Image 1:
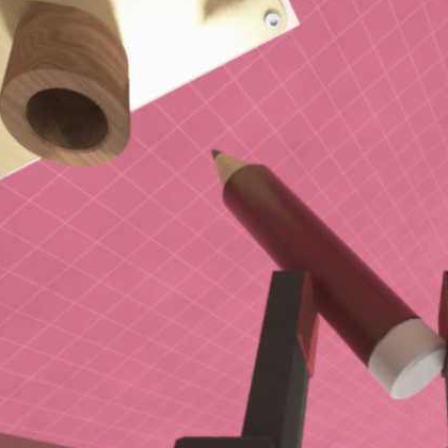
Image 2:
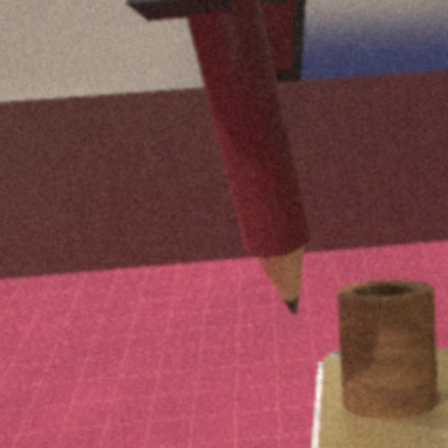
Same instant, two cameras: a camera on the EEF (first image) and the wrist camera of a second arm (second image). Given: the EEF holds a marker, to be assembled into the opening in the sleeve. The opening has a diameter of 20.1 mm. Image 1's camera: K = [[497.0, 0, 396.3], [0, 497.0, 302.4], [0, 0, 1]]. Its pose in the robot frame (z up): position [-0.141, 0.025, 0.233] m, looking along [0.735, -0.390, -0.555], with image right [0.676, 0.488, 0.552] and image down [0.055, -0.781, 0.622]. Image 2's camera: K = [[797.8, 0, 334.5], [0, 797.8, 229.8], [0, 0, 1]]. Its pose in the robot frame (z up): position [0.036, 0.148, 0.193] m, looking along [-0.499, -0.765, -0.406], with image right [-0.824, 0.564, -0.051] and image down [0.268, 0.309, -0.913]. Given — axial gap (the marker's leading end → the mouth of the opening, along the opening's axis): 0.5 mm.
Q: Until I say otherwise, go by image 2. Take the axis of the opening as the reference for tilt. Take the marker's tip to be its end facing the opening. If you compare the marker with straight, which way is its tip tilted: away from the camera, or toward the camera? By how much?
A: Away from the camera, 20 degrees
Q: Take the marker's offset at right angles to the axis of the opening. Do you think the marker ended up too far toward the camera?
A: Yes
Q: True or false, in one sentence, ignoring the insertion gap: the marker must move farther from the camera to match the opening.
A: True, it must move farther from the camera.
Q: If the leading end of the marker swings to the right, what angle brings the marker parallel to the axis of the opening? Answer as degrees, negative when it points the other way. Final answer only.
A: -7
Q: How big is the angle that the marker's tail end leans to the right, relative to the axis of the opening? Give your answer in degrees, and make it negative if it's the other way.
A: -7
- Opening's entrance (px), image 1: (68, 122)
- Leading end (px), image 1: (213, 151)
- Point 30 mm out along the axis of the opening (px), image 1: (61, 189)
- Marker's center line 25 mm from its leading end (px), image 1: (251, 191)
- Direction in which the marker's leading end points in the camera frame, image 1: [-0.63, -0.63, 0.44]
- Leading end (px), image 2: (294, 312)
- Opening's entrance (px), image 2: (385, 289)
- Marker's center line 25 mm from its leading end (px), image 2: (276, 238)
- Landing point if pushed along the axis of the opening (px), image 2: (294, 313)
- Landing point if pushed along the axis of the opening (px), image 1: (213, 150)
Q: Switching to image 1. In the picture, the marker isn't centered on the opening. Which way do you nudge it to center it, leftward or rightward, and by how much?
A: Leftward, 39.8 mm
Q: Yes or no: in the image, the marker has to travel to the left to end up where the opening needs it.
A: Yes
